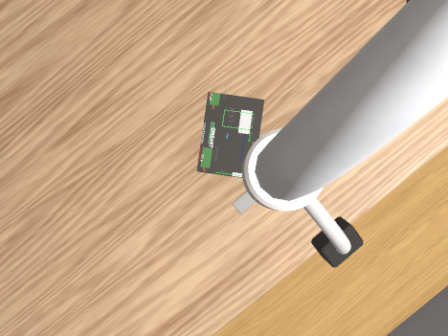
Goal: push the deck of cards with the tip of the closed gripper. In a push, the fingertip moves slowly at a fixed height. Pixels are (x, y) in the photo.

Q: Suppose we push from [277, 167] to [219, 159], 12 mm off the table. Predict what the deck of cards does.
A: It slides, and turns clockwise by about 40° (seen from above).
